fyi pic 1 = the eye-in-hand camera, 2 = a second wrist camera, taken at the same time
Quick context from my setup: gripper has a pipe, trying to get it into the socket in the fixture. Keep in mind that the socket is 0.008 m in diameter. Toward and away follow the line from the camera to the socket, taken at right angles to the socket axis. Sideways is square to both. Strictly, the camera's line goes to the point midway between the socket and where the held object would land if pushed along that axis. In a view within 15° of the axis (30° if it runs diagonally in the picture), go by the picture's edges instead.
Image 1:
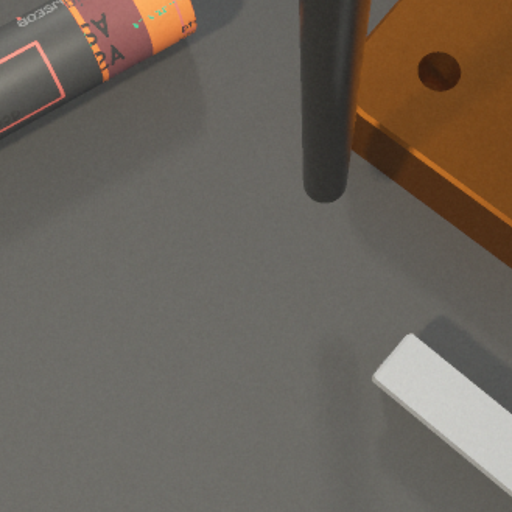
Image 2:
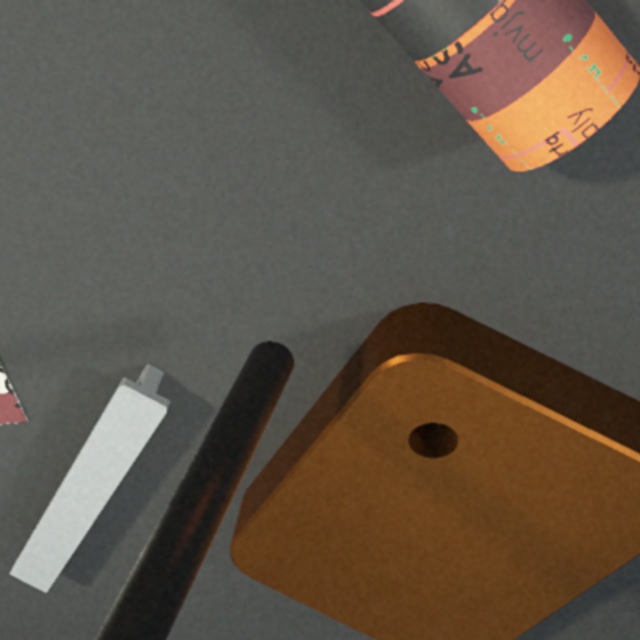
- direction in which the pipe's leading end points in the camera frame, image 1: [0.10, 0.17, 0.98]
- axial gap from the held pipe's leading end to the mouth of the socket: 4 mm
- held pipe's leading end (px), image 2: (271, 361)
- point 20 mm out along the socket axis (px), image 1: (466, 16)
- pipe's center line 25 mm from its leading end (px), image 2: (229, 445)
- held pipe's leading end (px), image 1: (324, 182)
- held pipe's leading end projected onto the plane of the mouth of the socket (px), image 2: (275, 348)

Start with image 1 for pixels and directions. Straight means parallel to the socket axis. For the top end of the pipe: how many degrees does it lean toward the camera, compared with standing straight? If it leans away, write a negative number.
+6.4°
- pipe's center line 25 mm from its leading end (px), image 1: (327, 136)
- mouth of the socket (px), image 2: (433, 440)
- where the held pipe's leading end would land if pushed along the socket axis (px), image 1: (322, 189)

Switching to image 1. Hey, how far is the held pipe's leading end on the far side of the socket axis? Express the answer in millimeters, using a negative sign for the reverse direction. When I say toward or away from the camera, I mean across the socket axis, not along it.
-30
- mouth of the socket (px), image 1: (439, 71)
